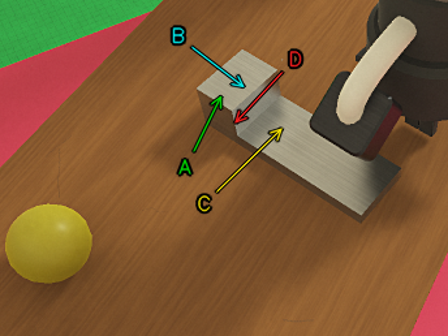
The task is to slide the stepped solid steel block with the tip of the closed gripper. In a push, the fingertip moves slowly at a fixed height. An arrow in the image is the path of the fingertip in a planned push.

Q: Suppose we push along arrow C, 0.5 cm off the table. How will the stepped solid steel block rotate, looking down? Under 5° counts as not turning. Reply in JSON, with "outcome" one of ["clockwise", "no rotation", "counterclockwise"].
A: {"outcome": "no rotation"}
